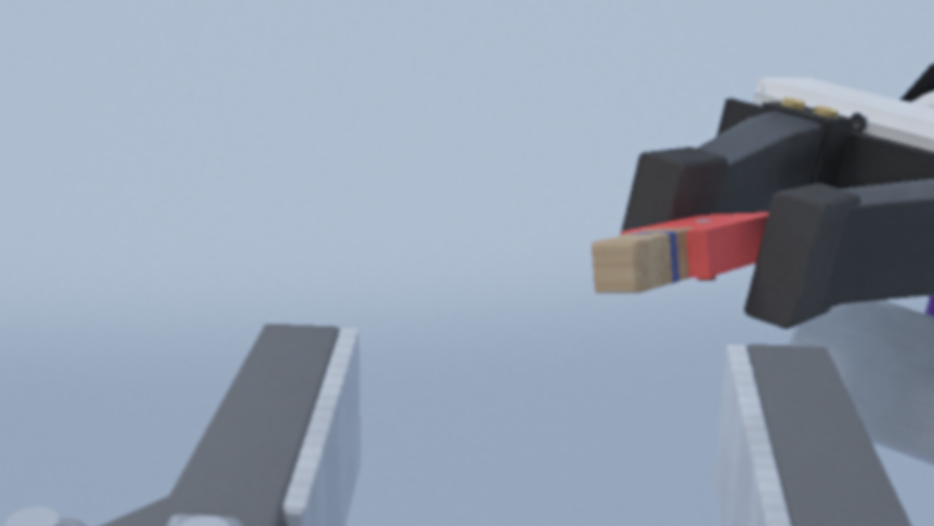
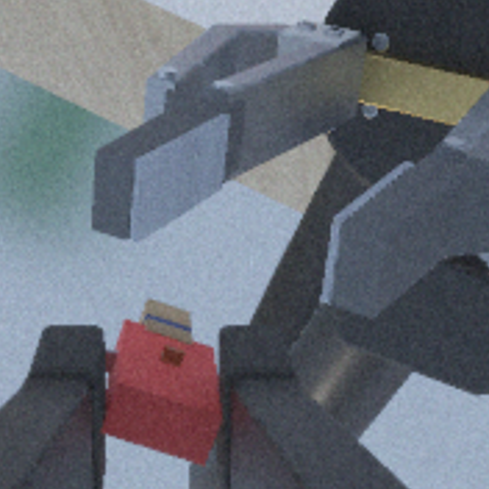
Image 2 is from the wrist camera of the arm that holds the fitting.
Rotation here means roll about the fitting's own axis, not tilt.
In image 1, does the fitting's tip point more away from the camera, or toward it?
Toward
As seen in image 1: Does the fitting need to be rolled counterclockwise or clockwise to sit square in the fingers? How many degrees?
Clockwise, 19 deg
